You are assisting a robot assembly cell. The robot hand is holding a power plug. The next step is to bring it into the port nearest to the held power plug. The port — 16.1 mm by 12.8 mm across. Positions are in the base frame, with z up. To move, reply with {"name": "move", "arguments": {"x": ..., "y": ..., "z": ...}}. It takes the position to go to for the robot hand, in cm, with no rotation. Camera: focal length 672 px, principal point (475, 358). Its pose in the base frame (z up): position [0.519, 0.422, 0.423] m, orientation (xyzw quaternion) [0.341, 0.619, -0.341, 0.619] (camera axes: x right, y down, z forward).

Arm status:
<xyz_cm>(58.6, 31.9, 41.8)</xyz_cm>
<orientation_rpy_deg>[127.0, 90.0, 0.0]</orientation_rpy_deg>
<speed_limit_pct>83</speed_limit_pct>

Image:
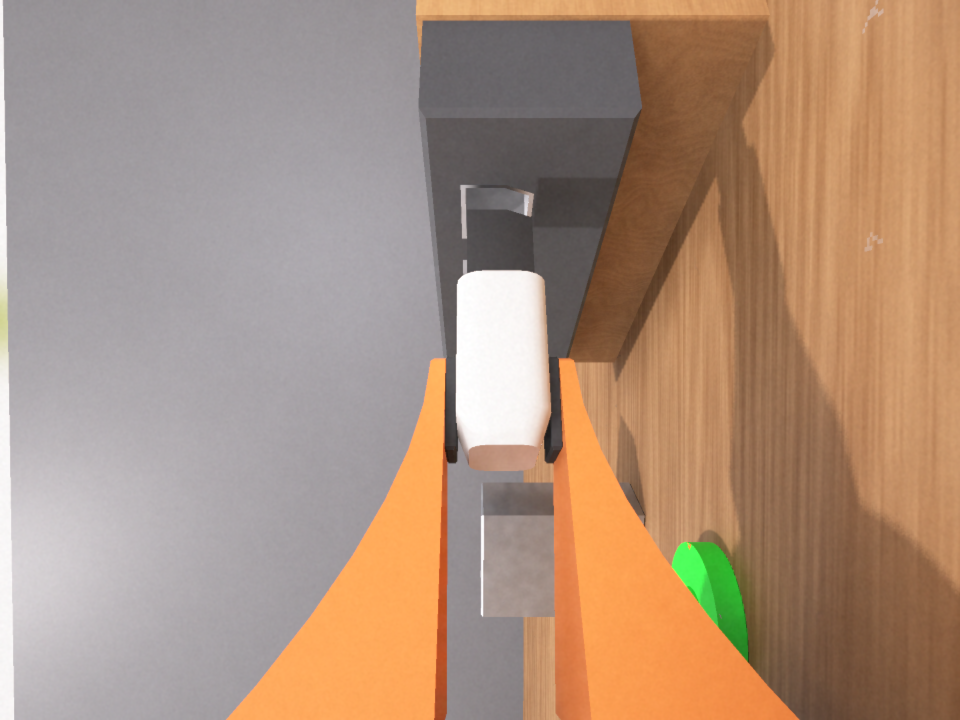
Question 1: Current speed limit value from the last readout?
83%
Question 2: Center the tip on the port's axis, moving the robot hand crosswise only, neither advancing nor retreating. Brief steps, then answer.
Now at (58.6, 31.9, 41.8)
Move by (0.3, -0.2, 0.0)
x: 58.6 + 0.3 = 58.9
y: 31.9 - 0.2 = 31.7
z: 41.8 + 0.0 = 41.8
So: {"name": "move", "arguments": {"x": 58.9, "y": 31.7, "z": 41.8}}
